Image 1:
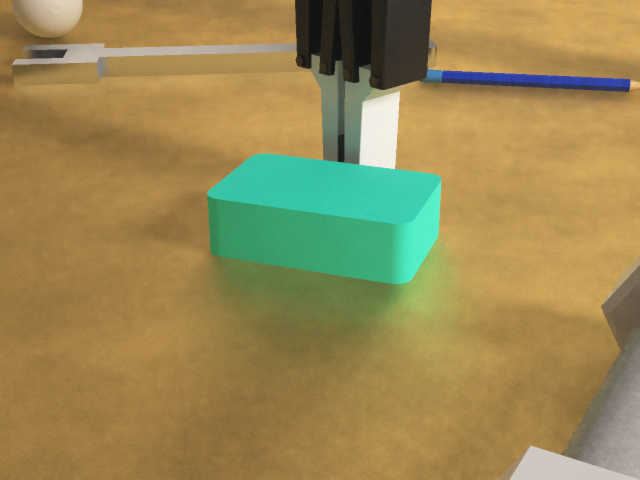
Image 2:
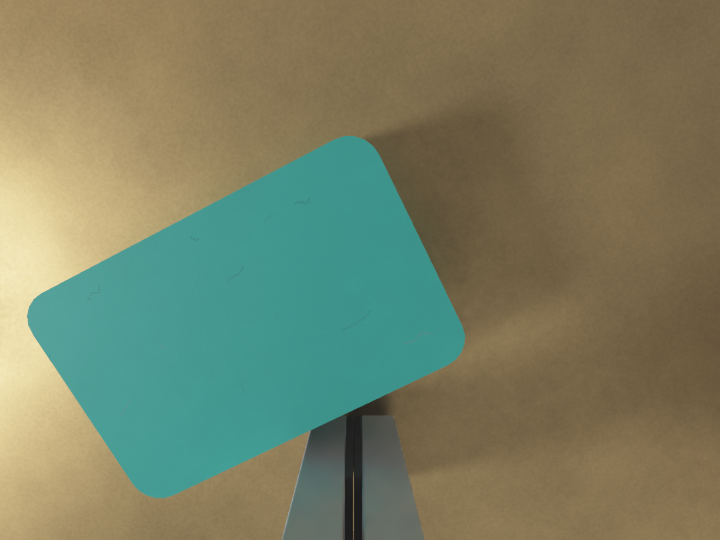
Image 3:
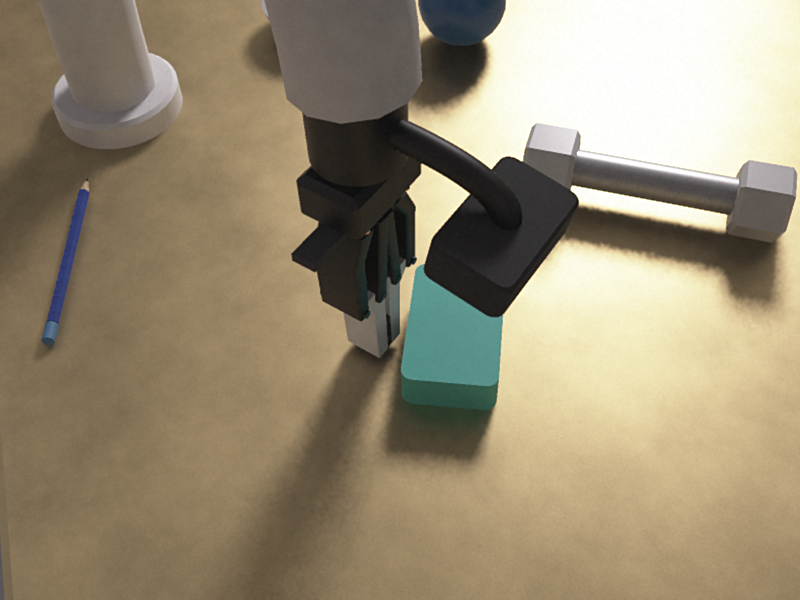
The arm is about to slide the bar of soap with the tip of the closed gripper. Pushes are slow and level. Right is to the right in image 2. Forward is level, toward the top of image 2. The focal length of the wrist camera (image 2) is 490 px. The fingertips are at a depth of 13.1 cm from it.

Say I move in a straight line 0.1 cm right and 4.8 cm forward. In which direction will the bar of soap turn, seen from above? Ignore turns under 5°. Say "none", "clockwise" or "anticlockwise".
anticlockwise
